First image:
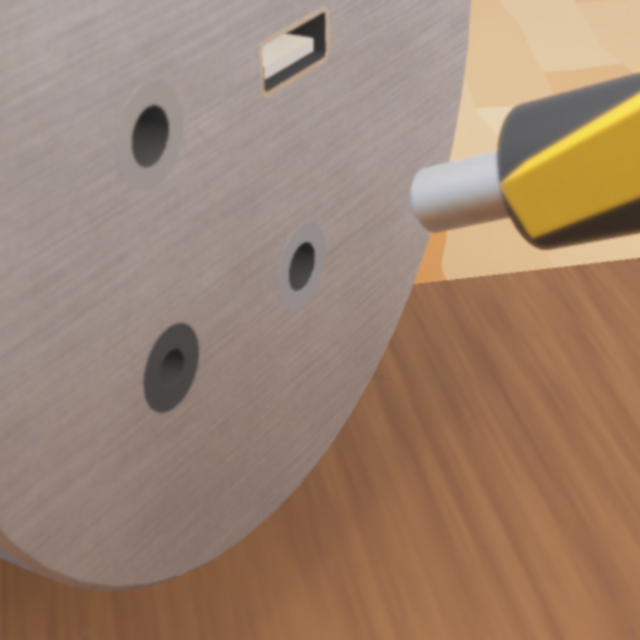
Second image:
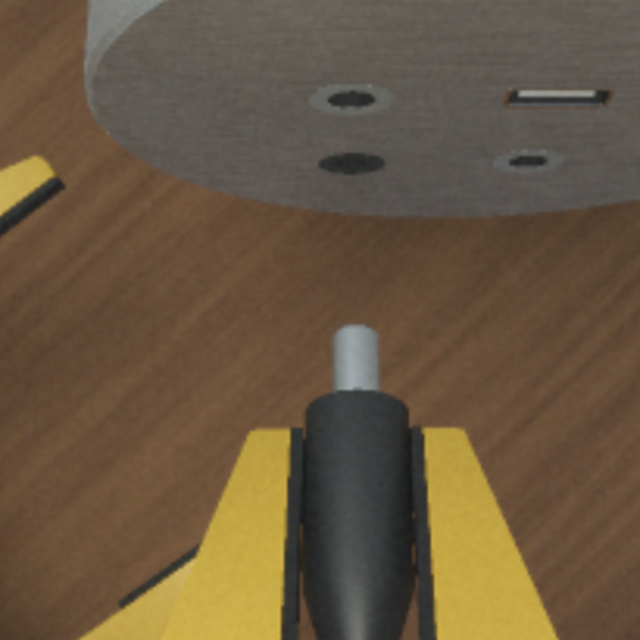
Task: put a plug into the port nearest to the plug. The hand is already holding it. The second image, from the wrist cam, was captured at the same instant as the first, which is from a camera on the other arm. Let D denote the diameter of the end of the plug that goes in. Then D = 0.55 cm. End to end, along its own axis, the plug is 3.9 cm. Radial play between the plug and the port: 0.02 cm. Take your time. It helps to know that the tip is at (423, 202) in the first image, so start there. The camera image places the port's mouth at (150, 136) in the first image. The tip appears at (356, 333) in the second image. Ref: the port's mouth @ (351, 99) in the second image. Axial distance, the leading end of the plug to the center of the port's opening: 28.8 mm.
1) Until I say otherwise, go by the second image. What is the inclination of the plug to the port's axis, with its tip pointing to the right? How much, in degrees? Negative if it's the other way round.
1

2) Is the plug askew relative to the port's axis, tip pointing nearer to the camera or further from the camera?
further

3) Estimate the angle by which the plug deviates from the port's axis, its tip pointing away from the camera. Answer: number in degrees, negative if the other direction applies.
24

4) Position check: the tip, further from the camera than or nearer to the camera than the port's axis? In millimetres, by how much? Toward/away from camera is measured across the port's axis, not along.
0.6 mm further
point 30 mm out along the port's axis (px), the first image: (435, 198)
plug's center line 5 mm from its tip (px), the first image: (473, 191)
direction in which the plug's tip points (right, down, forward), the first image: [-0.72, 0.07, 0.69]
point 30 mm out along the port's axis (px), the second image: (356, 342)
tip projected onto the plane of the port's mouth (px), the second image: (351, 101)
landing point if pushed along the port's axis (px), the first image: (150, 142)
